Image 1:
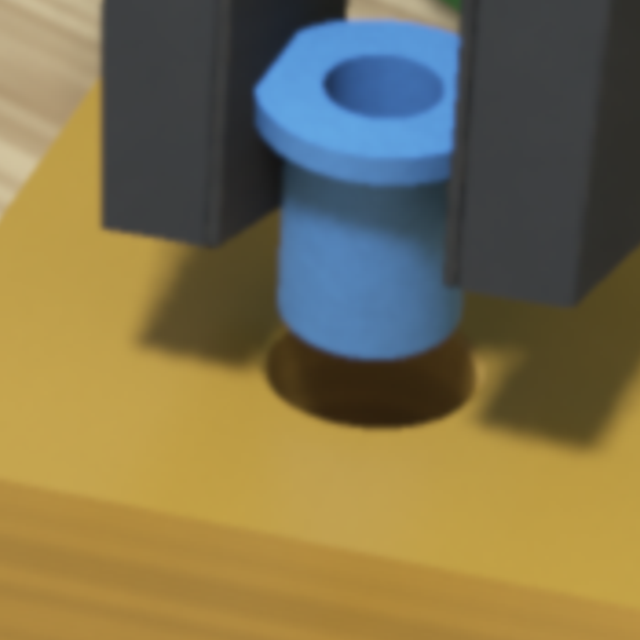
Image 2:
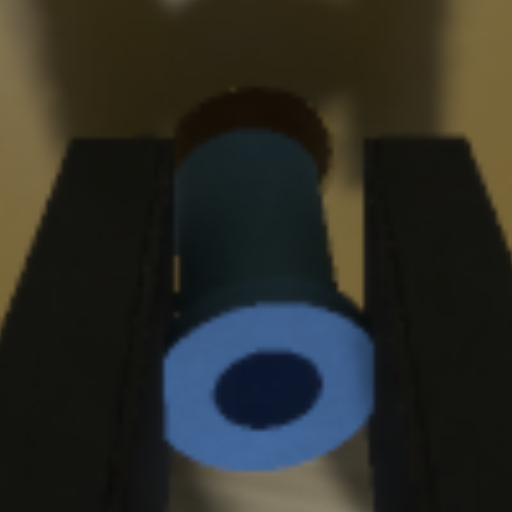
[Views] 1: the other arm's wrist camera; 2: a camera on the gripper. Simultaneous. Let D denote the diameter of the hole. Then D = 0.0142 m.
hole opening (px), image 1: [371, 364]
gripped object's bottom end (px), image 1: [369, 302]
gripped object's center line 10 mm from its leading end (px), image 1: [377, 177]
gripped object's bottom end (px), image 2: [245, 187]
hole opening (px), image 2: [251, 160]
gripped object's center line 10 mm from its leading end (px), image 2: [257, 298]
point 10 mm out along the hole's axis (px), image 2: [260, 258]
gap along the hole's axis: 4.0 mm
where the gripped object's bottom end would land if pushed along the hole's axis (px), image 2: [242, 150]
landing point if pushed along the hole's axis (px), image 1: [366, 353]

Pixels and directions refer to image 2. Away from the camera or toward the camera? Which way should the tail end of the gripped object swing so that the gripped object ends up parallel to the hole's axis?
toward

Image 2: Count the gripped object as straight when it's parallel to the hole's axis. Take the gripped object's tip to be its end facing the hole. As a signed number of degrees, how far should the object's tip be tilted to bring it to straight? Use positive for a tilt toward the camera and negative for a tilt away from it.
-4°

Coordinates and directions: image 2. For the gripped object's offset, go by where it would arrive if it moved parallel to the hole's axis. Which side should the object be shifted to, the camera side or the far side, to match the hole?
The far side, 1.2 mm.

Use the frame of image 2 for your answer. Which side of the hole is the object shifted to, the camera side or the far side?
The camera side, 1.2 mm.

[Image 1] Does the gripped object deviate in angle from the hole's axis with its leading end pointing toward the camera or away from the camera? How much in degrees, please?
4° away

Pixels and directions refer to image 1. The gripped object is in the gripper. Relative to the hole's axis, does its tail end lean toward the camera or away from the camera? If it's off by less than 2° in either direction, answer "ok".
toward

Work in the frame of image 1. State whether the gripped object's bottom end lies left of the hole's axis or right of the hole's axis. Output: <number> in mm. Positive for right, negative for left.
-0.4
